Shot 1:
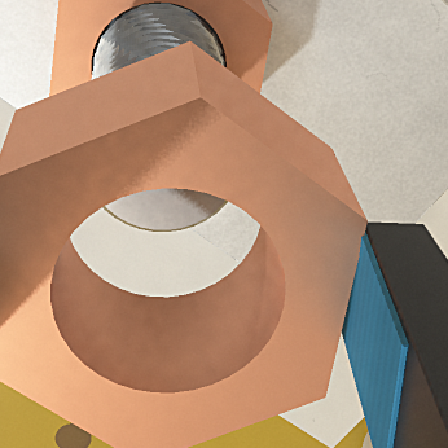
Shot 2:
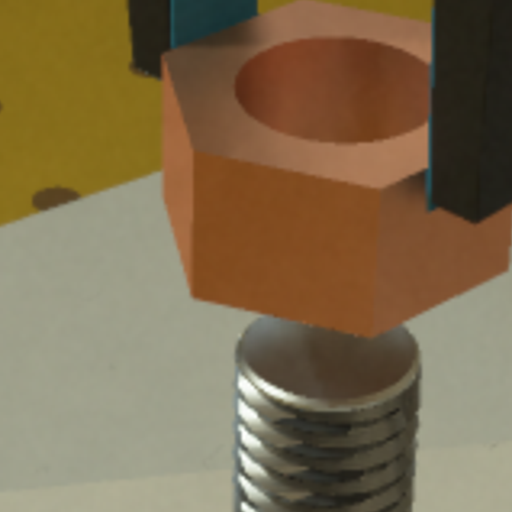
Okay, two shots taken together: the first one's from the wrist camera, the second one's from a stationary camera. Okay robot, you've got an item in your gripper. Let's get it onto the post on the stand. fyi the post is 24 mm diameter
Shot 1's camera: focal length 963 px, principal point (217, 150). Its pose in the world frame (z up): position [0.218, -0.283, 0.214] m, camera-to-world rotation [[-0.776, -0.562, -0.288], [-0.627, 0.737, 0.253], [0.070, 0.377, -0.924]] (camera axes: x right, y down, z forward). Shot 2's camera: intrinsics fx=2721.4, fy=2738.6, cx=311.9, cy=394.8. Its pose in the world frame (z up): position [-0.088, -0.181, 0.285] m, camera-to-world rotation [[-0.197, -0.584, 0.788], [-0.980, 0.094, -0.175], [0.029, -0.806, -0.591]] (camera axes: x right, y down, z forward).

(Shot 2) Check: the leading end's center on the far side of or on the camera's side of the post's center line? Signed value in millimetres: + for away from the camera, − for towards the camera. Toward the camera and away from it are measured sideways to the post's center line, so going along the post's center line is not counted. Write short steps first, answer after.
Shot 2: leading end at (333, 235), post at (328, 348)
Shot 1: leading end at (164, 210), post at (163, 161)
Let g be the gap along the axis, d the offset away from shot 2's camera, and s the offset to the right in shot 2
s ≈ 0.0 mm
In shot 2 it looks 13.7 mm out along the axis: 0.82 g + 0.58 d = 13.7
In shot 1 it looks 6.2 mm out along the axis: 0.39 g - 0.74 d - 0.55 s = 6.2
Solving: g = 16.5 mm, d = 0.3 mm
=> +0.3
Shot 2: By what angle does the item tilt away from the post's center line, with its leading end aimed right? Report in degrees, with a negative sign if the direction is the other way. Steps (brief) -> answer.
Leading end at (333, 235)
20 mm back along its center line: (339, 91)
If it were straight, that would be at (338, 91)
The difference has a component of 0.6 px right
At about 8.51 px/mm, that's 0.6 / 8.51 = 0.1 mm
Its tail end leans asin(0.1 / 20) = 0° that way
=> 0
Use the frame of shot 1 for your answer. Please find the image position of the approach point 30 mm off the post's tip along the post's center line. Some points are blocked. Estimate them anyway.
(168, 264)
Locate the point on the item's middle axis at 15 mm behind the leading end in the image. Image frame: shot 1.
(167, 270)
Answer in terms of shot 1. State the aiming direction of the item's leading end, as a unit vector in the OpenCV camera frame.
[-0.08, -0.38, 0.92]
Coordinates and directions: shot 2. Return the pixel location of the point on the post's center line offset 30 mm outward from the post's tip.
(337, 141)
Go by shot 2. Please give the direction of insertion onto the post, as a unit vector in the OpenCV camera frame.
[-0.03, 0.81, 0.59]
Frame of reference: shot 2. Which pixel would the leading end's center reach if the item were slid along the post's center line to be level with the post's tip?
(328, 347)
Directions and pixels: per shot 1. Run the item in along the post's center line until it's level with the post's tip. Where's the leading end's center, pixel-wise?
(162, 159)
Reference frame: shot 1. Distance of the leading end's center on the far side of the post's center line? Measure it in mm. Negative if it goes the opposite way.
-0.2
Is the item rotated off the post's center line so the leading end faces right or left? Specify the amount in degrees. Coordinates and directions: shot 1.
0°
